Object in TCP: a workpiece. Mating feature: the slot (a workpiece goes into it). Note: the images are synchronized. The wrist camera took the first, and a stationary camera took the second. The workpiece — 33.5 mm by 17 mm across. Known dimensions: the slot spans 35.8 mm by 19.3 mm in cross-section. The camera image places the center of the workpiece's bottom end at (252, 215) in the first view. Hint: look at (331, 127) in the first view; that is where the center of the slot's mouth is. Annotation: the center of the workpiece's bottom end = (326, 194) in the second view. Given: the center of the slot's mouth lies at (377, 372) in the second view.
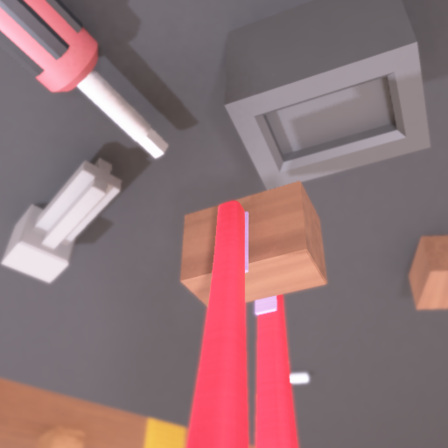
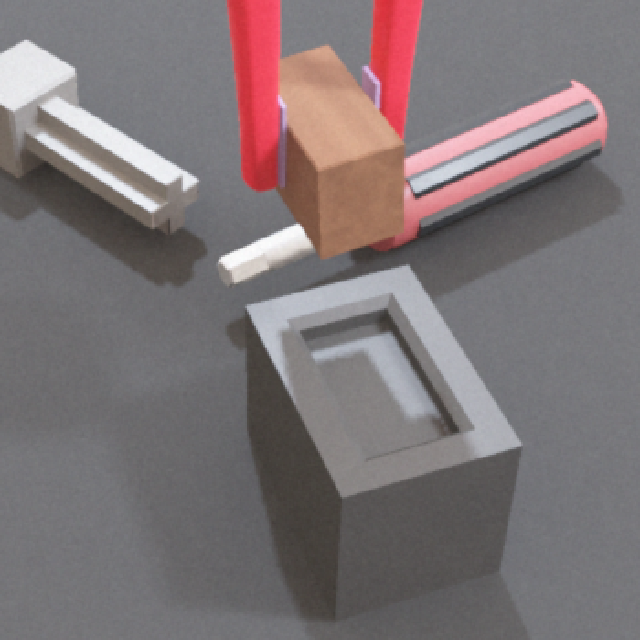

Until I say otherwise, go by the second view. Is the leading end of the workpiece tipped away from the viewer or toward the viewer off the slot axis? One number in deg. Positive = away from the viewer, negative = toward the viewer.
1
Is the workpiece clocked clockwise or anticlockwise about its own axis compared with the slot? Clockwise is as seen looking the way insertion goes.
Anticlockwise
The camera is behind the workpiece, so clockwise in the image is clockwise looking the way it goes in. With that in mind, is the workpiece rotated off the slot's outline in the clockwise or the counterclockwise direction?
It's rotated off in the counterclockwise direction.
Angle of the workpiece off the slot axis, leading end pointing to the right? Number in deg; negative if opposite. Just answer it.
3
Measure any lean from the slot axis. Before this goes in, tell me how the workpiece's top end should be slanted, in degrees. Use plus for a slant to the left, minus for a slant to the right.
-3°
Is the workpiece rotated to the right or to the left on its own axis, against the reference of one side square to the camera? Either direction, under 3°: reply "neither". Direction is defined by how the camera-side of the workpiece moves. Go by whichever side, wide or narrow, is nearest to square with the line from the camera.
Right
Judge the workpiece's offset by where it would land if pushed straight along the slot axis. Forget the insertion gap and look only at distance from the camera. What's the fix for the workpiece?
Move it toward the camera.
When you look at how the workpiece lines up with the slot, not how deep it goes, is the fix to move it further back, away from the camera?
No
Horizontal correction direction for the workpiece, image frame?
right
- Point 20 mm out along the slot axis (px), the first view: (338, 174)
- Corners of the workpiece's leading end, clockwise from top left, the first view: (184, 214), (299, 179), (319, 217), (212, 246)
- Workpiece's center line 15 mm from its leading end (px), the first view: (253, 260)
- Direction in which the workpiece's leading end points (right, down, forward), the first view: [-0.02, -0.83, 0.56]
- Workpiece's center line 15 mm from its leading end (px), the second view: (324, 134)
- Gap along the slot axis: 26 mm
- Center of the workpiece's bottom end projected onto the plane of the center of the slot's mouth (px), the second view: (323, 290)
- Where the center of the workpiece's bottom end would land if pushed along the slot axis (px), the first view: (252, 154)
